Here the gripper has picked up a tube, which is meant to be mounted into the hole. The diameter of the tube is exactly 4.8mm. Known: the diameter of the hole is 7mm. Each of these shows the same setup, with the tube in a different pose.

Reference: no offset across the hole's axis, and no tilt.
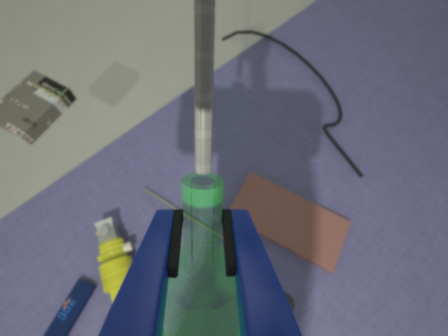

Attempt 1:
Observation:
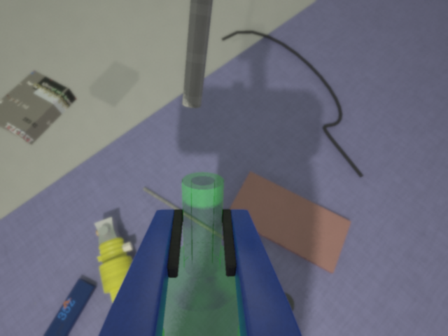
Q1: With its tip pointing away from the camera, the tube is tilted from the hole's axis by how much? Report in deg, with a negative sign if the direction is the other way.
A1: 7.2
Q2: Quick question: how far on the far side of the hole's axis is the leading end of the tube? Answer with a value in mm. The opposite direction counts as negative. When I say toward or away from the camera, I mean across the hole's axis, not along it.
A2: -2
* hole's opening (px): (203, 180)
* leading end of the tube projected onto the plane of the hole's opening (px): (192, 183)
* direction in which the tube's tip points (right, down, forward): [-0.15, 0.86, 0.48]

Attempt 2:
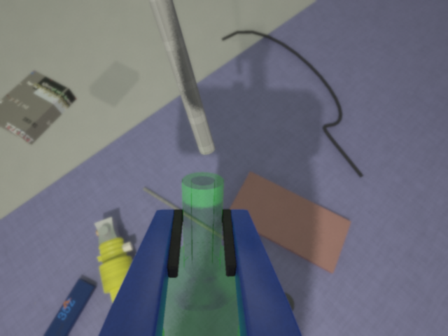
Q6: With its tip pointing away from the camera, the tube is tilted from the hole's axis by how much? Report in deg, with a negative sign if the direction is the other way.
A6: 18.3
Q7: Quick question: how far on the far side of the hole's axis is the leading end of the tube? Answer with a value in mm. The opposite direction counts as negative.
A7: 5
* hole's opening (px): (203, 180)
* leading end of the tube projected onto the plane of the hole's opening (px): (207, 174)
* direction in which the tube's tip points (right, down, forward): [0.20, 0.74, 0.65]
